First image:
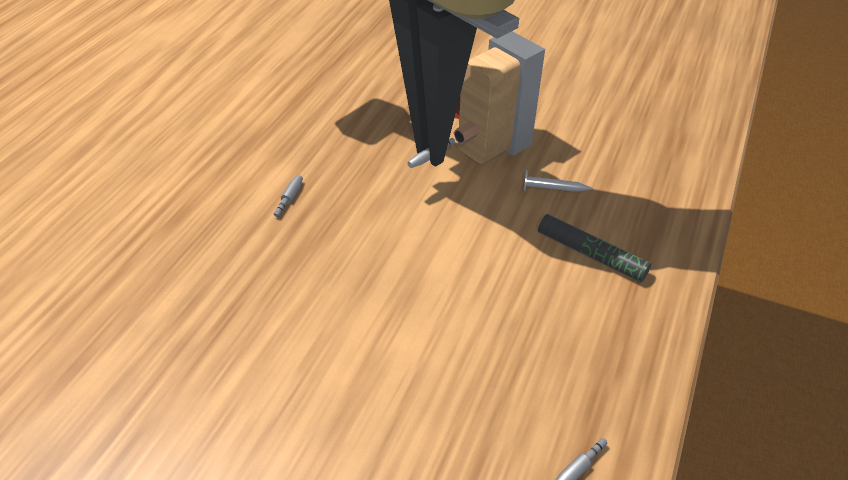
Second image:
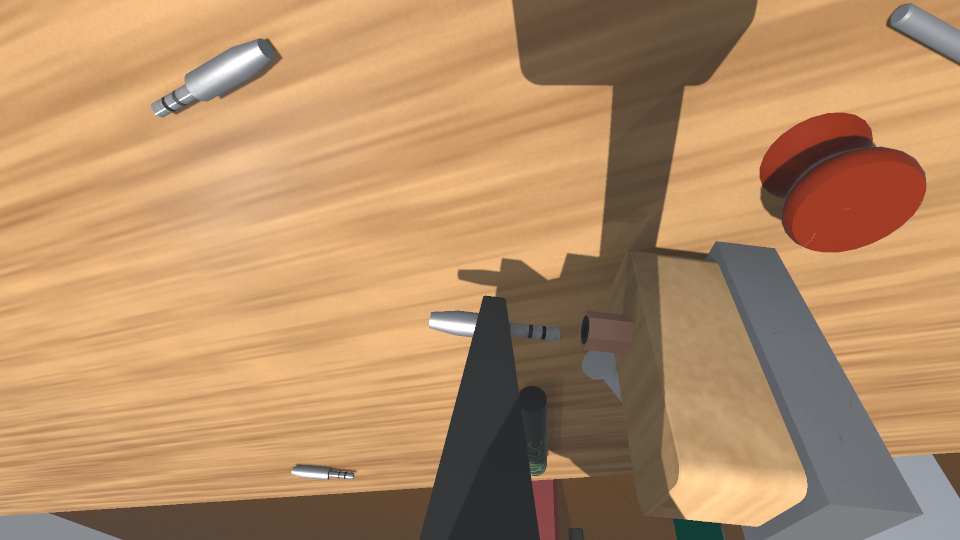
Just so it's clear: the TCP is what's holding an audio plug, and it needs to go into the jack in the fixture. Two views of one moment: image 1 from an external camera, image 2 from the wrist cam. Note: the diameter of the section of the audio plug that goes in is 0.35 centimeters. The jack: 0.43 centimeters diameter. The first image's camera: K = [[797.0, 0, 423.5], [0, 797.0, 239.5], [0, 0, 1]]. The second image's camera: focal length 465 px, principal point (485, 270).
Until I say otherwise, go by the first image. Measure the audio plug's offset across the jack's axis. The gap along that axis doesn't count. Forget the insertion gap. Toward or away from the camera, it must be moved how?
Away from the camera
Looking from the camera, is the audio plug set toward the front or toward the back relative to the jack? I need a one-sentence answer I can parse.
It is set toward the front.
